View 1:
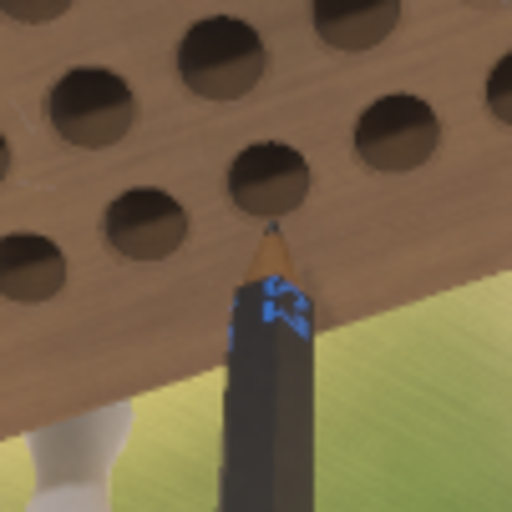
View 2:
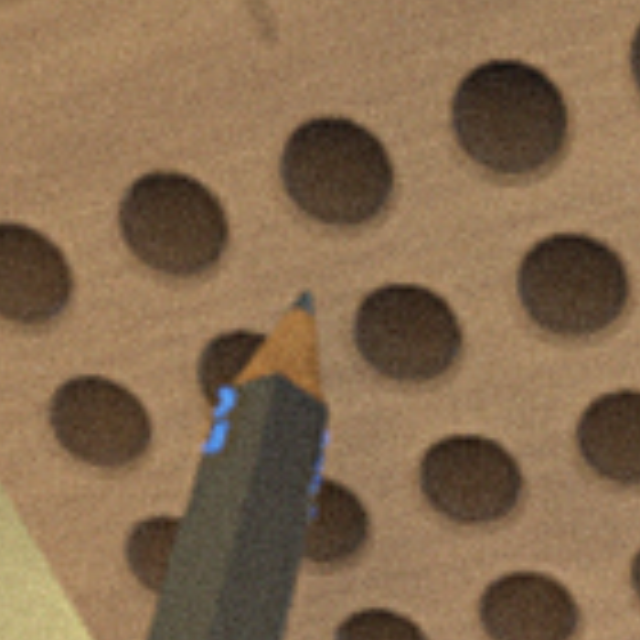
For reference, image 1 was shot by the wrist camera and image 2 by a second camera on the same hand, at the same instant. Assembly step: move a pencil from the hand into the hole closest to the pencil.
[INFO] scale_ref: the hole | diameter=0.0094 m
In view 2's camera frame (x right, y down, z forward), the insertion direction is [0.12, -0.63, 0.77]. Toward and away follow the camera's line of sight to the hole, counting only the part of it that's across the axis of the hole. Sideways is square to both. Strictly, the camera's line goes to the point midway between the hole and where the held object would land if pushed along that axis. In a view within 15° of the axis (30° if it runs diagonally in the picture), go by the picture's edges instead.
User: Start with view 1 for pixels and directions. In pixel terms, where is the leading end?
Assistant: [273, 223]
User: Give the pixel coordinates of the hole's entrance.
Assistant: [269, 184]
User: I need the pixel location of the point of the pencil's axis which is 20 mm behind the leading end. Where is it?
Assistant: [270, 322]
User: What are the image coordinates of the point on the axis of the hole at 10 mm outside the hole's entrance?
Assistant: [274, 229]
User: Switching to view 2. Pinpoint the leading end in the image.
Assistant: [306, 294]
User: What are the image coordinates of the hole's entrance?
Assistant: [334, 176]
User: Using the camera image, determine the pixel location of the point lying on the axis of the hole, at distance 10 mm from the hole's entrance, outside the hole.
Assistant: [310, 230]
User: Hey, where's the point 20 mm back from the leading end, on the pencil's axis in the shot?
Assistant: [269, 436]
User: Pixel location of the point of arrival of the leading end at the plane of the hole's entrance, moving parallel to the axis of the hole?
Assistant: [341, 213]
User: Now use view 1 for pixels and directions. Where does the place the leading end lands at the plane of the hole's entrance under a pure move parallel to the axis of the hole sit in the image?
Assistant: [266, 158]
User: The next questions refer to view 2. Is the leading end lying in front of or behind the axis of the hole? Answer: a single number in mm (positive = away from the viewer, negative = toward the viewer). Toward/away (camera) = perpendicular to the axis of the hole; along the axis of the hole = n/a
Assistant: 3
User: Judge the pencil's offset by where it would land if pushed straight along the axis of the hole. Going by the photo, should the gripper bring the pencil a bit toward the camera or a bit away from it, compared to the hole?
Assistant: A bit toward the camera, 3 mm.
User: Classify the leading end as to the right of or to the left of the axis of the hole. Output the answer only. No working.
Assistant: Right
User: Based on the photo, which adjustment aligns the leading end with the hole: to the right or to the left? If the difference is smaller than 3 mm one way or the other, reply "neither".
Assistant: neither
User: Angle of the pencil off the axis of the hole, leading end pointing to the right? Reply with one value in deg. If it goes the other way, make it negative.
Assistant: -4
